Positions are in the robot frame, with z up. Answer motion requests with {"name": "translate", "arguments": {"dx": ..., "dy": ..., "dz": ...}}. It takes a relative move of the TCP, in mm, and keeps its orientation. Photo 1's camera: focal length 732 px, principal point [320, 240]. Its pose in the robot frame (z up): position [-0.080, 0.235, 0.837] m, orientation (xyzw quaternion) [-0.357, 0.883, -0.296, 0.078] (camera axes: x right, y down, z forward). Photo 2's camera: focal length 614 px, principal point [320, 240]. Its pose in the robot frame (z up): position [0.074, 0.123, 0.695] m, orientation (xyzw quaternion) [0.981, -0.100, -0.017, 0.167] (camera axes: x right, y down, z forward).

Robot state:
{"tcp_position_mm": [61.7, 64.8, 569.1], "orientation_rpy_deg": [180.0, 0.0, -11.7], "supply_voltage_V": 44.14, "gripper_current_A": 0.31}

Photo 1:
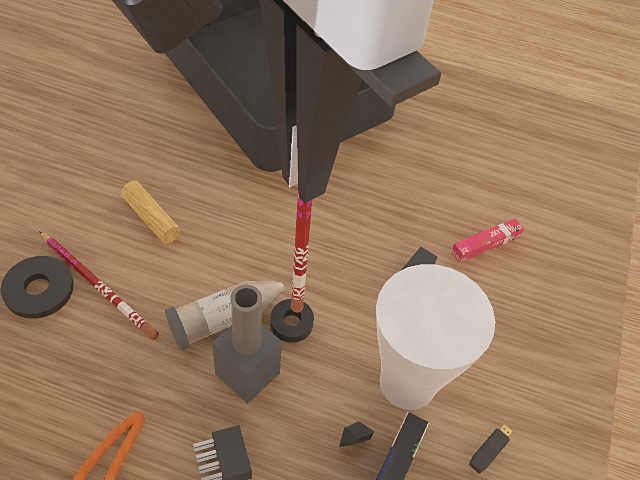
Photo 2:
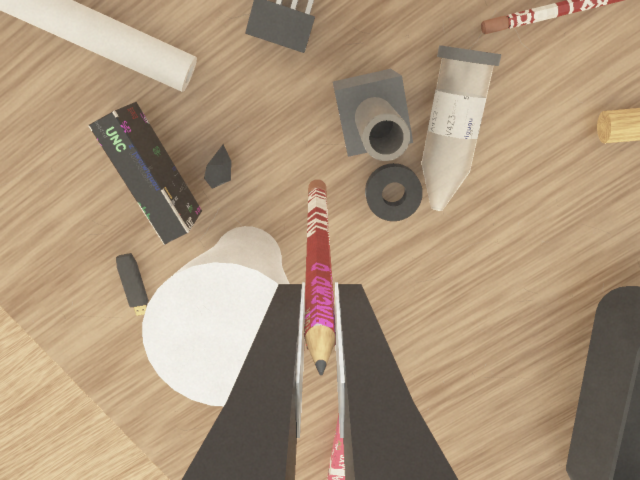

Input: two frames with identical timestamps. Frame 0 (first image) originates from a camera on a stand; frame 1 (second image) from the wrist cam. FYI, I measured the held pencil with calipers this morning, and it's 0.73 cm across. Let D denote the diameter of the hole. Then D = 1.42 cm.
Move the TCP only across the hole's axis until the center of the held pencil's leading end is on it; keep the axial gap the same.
{"name": "translate", "arguments": {"dx": 31.4, "dy": 12.1, "dz": 0.0}}
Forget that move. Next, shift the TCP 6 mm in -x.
{"name": "translate", "arguments": {"dx": -6.0, "dy": 0.0, "dz": 0.0}}
